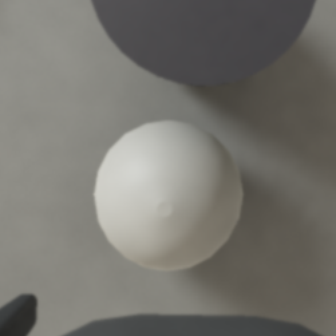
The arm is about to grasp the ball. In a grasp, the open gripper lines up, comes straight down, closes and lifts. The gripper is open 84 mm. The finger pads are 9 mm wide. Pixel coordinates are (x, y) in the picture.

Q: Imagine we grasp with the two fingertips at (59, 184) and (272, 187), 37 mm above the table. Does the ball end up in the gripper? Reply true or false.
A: true
